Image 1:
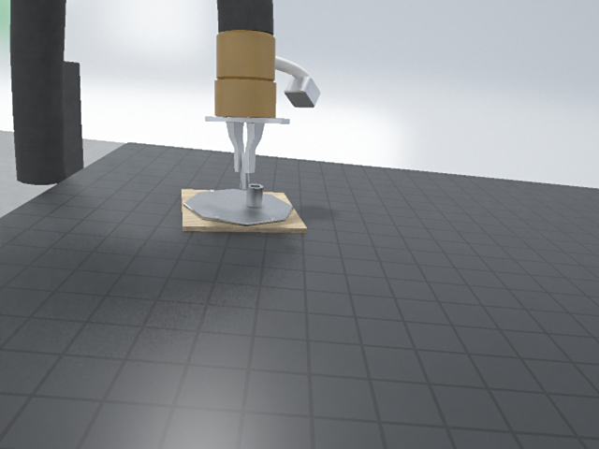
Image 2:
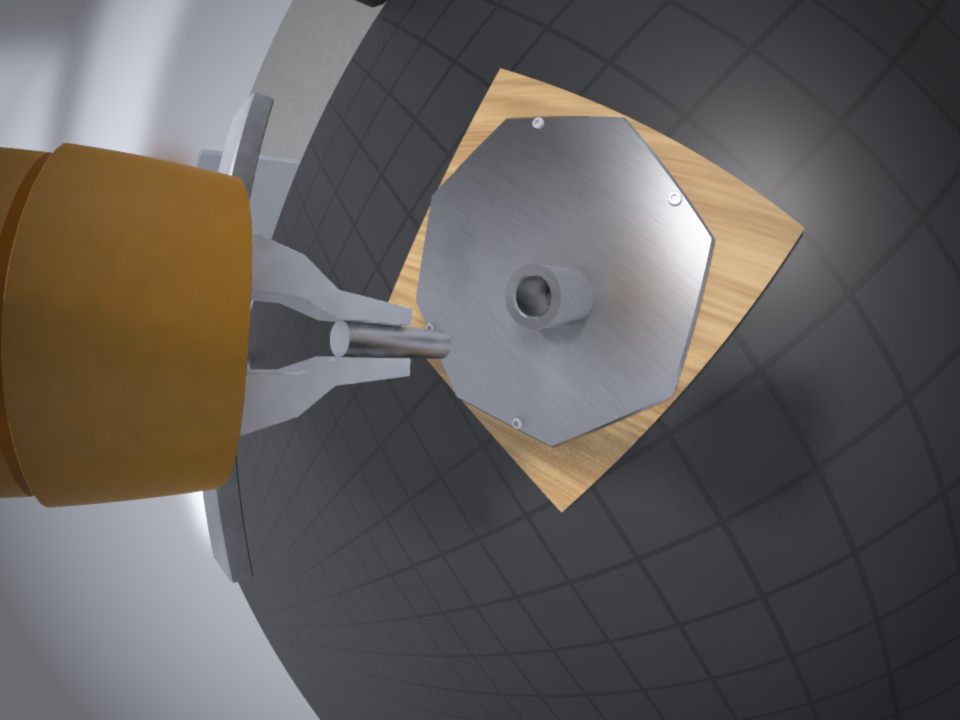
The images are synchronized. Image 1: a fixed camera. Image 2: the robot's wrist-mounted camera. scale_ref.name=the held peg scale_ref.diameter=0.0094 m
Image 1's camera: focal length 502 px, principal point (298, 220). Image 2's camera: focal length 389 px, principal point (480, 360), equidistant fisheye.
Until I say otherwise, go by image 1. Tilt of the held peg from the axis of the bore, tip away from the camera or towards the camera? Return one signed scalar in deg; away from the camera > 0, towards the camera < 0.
-9
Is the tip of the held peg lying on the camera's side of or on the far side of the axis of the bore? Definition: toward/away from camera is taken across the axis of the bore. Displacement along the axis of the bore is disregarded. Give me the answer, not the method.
camera's side
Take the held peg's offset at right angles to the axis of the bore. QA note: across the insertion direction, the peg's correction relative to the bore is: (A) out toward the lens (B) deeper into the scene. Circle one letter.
B
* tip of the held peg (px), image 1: (244, 188)
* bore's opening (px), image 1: (255, 186)
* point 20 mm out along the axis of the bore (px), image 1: (256, 169)
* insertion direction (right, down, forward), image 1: [-0.10, 0.94, 0.33]
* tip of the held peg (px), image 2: (440, 344)
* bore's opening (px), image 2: (531, 296)
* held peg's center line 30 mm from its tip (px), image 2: (367, 340)
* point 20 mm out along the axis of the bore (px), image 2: (487, 296)
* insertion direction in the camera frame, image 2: [0.64, -0.13, 0.76]
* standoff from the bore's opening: 5.4 mm
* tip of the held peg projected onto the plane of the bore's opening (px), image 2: (451, 343)
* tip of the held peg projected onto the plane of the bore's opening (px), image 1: (244, 193)
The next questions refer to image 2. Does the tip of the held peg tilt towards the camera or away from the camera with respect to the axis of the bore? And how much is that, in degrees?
away, 4°
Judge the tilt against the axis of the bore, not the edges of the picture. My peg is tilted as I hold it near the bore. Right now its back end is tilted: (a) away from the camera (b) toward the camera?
b
